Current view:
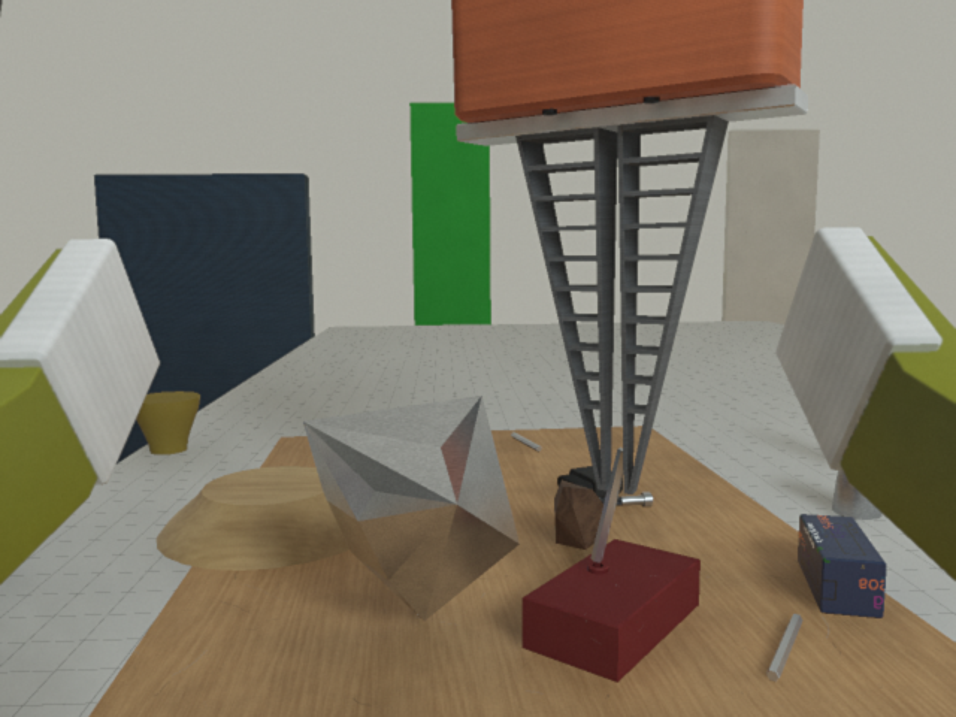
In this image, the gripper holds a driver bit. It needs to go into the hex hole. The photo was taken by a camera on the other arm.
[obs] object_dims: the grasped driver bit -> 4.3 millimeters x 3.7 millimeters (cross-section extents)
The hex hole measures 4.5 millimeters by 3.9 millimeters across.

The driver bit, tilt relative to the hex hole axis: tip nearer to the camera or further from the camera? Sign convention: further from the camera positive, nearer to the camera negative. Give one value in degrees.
6
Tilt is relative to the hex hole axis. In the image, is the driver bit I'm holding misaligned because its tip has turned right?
No
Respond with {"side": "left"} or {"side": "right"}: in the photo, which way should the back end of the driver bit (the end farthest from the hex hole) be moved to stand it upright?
{"side": "left"}
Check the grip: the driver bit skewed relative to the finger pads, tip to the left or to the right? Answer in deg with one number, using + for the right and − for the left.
-13
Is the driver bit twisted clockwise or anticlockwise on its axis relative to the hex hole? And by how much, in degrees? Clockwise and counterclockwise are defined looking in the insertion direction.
Hard to tell from this view: probably between 32 degrees clockwise and 27 degrees anticlockwise. A closer look or another angle would help.
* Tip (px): [596, 559]
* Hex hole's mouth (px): [597, 565]
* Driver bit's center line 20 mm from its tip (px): [608, 511]
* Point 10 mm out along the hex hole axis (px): [598, 539]
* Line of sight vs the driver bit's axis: 62 degrees
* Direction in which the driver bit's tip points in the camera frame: [-0.17, 0.95, 0.27]
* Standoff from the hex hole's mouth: 2 mm
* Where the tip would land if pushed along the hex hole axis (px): [596, 565]
